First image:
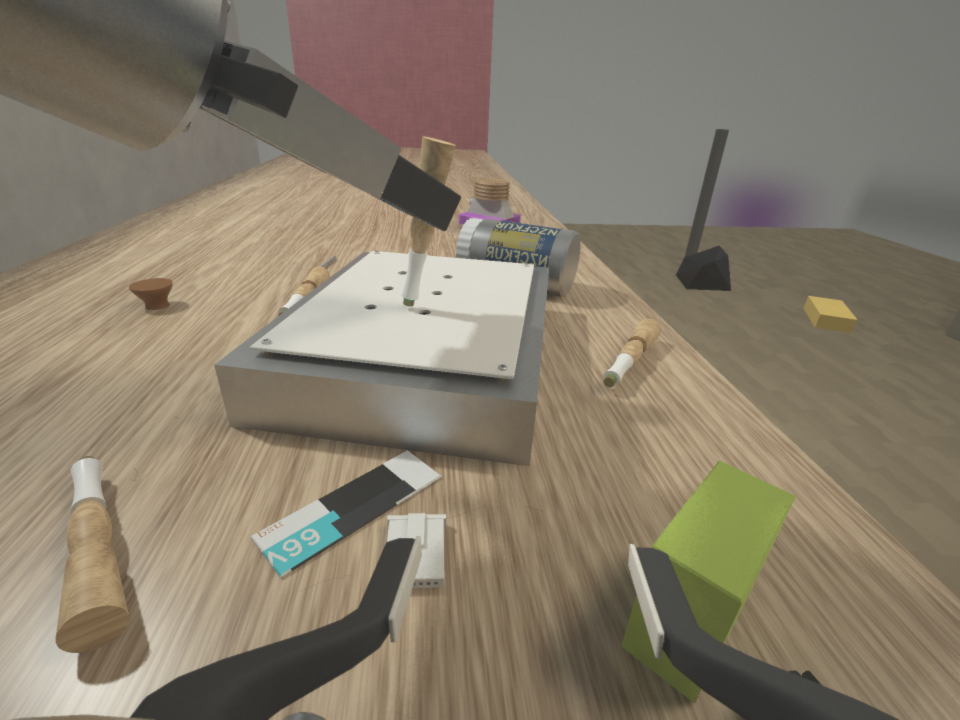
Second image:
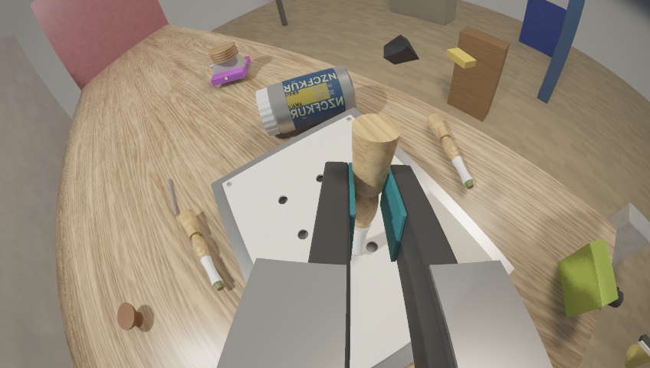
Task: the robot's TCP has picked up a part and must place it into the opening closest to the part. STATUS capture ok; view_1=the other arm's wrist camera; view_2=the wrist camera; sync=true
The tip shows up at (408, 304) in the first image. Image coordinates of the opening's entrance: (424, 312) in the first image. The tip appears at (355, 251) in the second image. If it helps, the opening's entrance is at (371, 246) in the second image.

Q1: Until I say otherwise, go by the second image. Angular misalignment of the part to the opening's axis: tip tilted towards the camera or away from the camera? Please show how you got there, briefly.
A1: If it were straight, the part would be seen about 19° from end-on
It's seen about 28° from end-on
Its top leans 28 - 19 = 9° away from the camera, so its tip points towards the camera
So: towards

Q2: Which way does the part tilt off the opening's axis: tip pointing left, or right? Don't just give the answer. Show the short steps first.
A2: Tip at (355, 251)
50 mm back along its center line: (365, 197)
If it were straight, that would be at (350, 212)
The difference has a component of 16.3 px right
At about 2.38 px/mm, that's 16.3 / 2.38 = 6.8 mm
Its top leans asin(6.8 / 50) = 8° that way, so its tip points left
So: left

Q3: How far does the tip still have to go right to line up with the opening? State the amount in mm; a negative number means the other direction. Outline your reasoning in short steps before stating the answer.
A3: Tip at (355, 251), opening at (371, 246)
Gap along the axis ≈ 2.8 mm
Pushed straight in, it lands at (355, 252)
Its miss has a component of 16.3 px left
Scale that way ≈ 1.67 px/mm
Offset = 16.3 / 1.67 = 9.8 mm
So: 9.8

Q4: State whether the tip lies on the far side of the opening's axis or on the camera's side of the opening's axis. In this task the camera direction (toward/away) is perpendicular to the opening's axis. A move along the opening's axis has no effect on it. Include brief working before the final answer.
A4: The second image: tip at (355, 251), opening at (371, 246)
The first image: tip at (408, 304), opening at (424, 312)
Let g be the gap along the axis, d the offset away from the second image's camera, and s the offset to the right in the second image
s ≈ -9.8 mm
In the second image it looks -2.9 mm out along the axis: 0.33 g + 0.94 d + 0.09 s = -2.9
In the first image it looks 4.5 mm out along the axis: 0.92 g + 0.27 d - 0.28 s = 4.5
Solving: g = 2.8 mm, d = -3.1 mm
So: camera's side
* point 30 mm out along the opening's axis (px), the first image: (423, 259)
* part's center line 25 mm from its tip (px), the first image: (416, 262)
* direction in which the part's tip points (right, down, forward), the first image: [-0.24, 0.86, 0.44]
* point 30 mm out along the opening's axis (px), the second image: (372, 226)
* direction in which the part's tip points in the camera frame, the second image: [0.00, 0.70, 0.72]
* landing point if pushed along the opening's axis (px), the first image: (408, 308)
